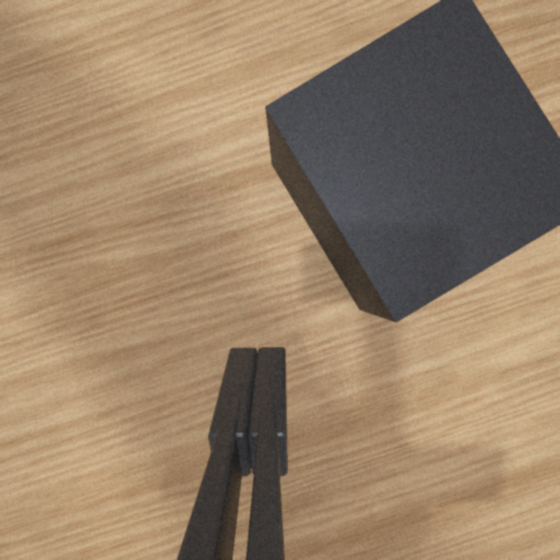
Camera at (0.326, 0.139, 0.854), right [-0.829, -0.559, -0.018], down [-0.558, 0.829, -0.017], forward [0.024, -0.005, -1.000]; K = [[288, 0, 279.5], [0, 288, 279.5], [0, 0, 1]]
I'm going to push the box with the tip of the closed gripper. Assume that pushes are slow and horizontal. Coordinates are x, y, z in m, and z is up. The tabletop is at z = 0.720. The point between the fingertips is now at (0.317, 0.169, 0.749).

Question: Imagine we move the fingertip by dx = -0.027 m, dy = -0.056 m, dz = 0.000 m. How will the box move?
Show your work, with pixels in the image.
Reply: The push goes from (258, 365) to (408, 279).
In the image, it goes mostly right.
The center of mass is at (401, 179). Projected to the push's height, it's at (408, 172).
The push's line passes below the center of mass.
Pushing right, below the center of mass, turns it counterclockwise.
Answer: It slides, and turns counterclockwise by about 20° (seen from above).

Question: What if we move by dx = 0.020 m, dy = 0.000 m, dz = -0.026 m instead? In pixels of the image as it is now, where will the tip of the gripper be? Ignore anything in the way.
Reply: (228, 325)
